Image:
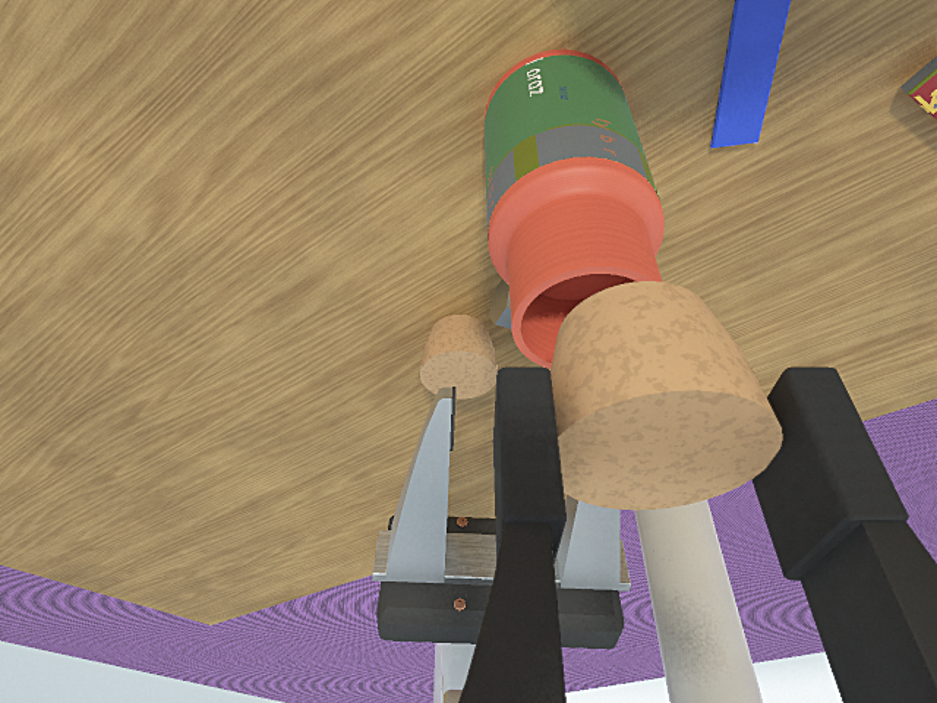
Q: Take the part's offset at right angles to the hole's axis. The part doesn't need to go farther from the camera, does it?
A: Yes, it does.
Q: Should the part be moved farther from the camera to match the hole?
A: Yes
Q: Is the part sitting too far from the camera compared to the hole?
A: No
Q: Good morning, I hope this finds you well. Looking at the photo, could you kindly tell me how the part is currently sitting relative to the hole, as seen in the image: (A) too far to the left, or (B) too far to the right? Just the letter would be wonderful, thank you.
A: B
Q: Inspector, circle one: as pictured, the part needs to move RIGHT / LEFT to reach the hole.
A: Left
